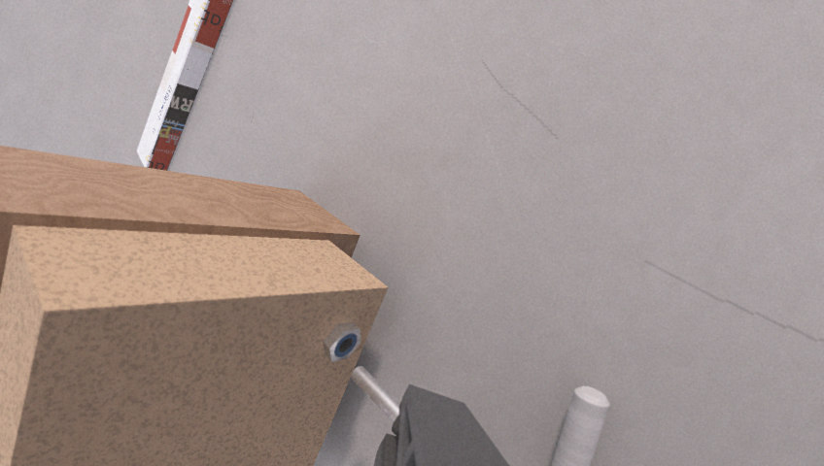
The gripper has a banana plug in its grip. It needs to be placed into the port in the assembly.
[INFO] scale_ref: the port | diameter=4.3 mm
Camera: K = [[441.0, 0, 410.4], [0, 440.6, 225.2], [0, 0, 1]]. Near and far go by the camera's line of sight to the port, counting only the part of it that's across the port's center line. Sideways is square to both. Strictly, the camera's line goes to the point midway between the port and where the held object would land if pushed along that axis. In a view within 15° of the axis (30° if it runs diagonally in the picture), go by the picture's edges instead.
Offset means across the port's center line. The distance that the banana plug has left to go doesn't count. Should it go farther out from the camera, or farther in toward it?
Farther in toward the camera, 7.5 mm.
